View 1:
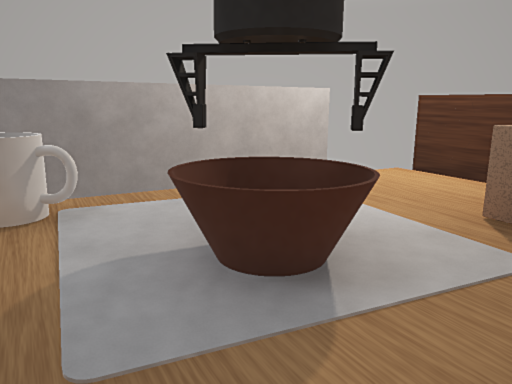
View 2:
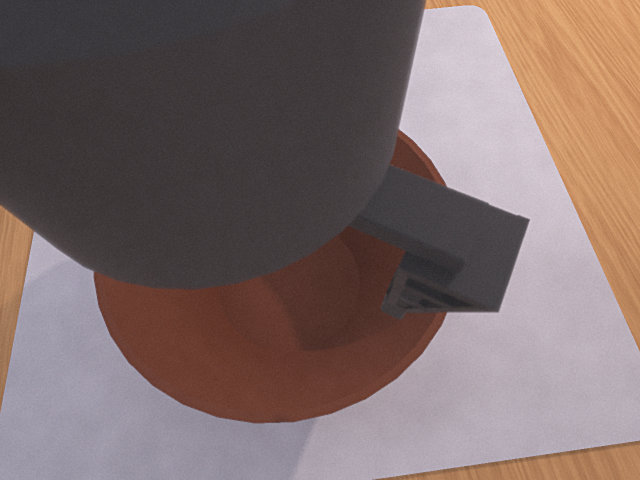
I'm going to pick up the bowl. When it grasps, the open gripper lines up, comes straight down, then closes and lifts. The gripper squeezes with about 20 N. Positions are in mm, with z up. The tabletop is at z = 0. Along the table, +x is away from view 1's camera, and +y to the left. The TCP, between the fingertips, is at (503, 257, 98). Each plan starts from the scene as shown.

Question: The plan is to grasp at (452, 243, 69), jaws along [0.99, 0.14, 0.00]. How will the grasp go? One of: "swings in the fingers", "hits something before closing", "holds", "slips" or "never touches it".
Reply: never touches it

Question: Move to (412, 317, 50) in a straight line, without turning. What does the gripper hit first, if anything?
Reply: Nothing

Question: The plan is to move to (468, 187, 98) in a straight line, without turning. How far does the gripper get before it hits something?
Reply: All the way
